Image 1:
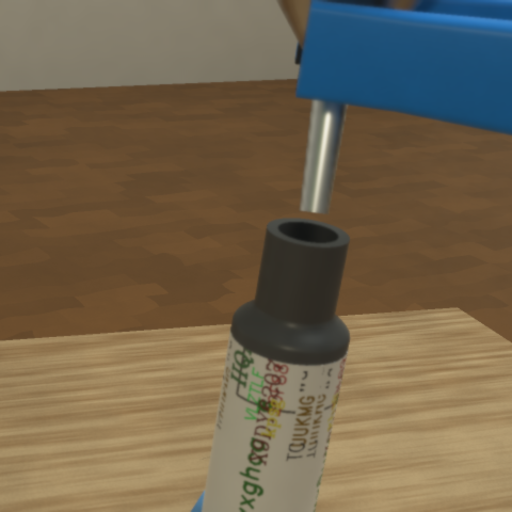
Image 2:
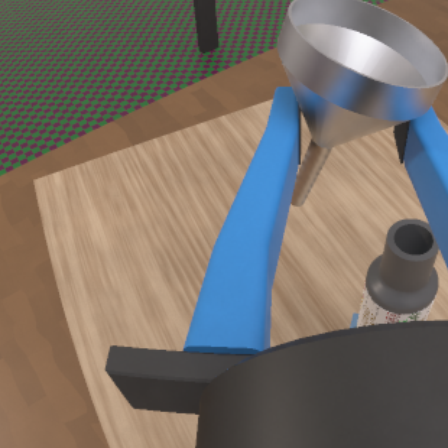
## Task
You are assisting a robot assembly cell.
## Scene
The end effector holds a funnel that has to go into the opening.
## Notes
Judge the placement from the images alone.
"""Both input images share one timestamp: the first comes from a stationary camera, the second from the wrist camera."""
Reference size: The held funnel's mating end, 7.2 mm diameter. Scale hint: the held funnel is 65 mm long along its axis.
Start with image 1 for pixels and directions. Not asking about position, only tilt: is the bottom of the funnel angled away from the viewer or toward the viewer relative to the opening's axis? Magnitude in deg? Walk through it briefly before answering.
If it were straight, the funnel would be seen about 73° from end-on
It's seen about 90° from end-on
Its upper end leans 90 - 73 = 17° away from the viewer, so its bottom points toward the viewer
So: toward, 17 deg
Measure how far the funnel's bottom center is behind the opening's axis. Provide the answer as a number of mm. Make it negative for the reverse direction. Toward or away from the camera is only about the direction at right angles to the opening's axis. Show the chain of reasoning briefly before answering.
Image 1: bottom at (313, 212), opening at (308, 232)
Image 2: bottom at (296, 200), opening at (413, 239)
Let g be the gap along the axis, d the offset away from image 1's camera, and s the offset to the right in image 1
s ≈ 0.4 mm
In image 1 it looks 4.1 mm out along the axis: 0.95 g + 0.32 d = 4.1
In image 2 it looks -41.0 mm across the axis (right is positive): 0.96 d + 0.28 s = -41.0
Solving: g = 18.7 mm, d = -42.8 mm
So: -42.8
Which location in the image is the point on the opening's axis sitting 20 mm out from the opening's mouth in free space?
(322, 153)
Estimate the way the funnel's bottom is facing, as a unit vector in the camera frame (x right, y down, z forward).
[-0.13, 0.99, 0.07]
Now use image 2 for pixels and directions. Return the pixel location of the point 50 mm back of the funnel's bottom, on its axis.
(351, 79)
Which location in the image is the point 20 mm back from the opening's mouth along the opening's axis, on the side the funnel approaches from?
(423, 201)
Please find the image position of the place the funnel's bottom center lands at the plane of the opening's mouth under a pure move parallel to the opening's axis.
(296, 235)
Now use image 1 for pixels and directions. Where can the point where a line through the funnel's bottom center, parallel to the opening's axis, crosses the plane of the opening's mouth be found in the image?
(298, 297)
